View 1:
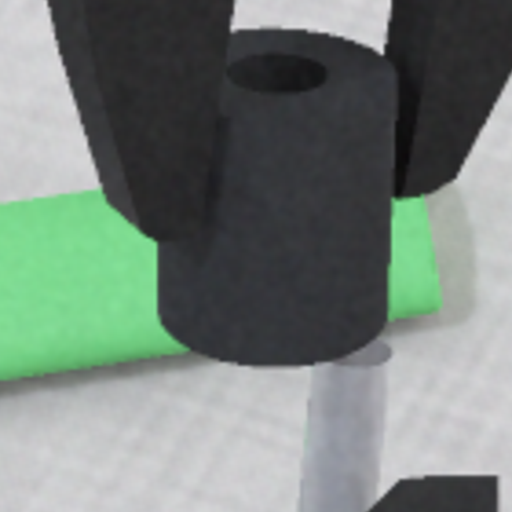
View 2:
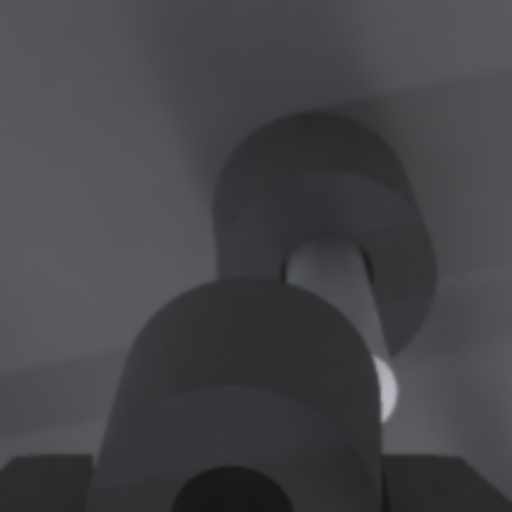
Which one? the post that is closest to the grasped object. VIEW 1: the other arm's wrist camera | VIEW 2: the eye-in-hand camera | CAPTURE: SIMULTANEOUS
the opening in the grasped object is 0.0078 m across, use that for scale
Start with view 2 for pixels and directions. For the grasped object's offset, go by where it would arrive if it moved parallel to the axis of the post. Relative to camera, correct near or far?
Far

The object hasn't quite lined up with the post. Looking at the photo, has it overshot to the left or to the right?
It has overshot to the left.

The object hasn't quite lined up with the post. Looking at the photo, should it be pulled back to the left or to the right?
It should be pulled back to the right.

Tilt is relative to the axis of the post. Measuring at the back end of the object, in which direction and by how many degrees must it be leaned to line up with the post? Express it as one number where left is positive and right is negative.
-5°

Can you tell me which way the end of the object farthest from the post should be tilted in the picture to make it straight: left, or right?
Right
